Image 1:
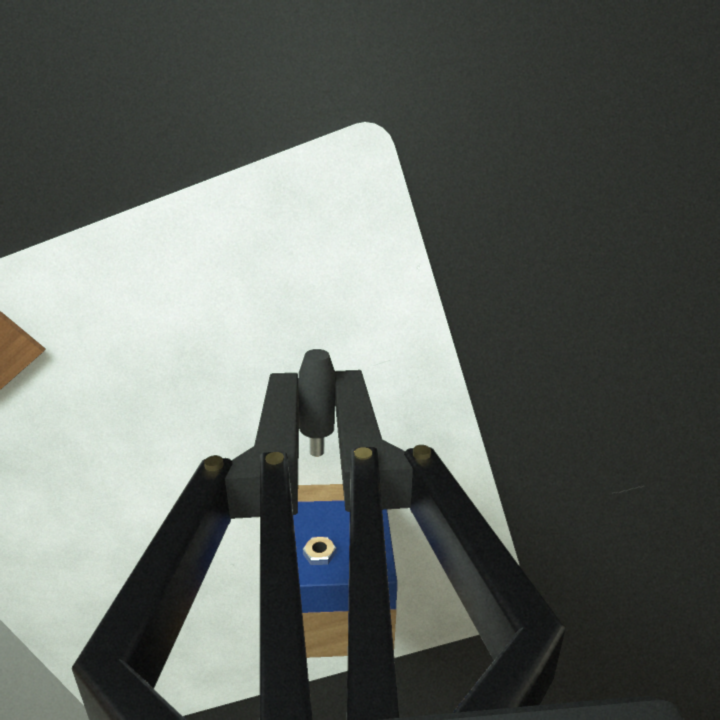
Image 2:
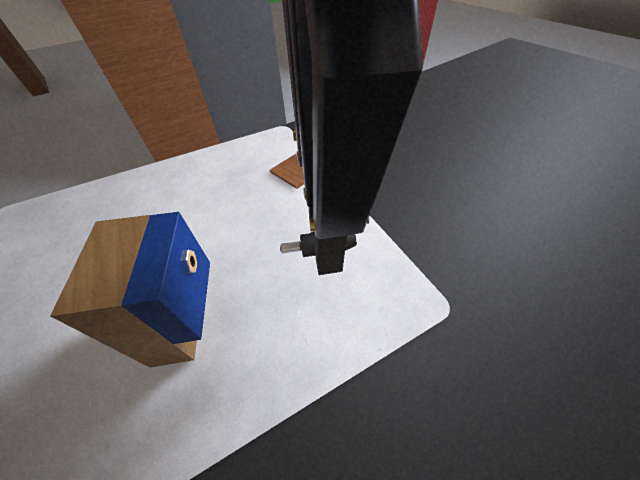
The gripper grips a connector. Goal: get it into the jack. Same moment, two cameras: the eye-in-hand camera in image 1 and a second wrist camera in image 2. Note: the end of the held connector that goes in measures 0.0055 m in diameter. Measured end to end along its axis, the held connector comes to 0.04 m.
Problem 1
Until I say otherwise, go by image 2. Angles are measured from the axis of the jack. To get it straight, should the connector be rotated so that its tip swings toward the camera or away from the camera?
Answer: Toward the camera

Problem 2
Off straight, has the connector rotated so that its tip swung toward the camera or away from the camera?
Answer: Away from the camera

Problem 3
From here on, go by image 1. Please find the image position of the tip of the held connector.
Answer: (316, 453)

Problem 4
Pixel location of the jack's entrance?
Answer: (319, 547)

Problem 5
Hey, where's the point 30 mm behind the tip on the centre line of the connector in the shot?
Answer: (317, 380)

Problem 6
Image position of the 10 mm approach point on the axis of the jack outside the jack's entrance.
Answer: (318, 527)

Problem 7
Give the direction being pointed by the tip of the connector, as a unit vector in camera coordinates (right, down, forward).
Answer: [-0.04, 0.88, 0.48]

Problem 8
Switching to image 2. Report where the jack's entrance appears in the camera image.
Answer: (192, 261)

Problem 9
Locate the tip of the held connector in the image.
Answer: (280, 248)

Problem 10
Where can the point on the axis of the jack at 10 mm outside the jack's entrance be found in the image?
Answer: (212, 258)

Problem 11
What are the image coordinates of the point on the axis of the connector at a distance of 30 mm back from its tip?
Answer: (337, 241)

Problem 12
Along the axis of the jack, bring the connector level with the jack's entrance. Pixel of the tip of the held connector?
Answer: (192, 261)

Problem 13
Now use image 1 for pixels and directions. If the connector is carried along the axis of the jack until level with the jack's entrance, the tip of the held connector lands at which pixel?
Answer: (319, 547)
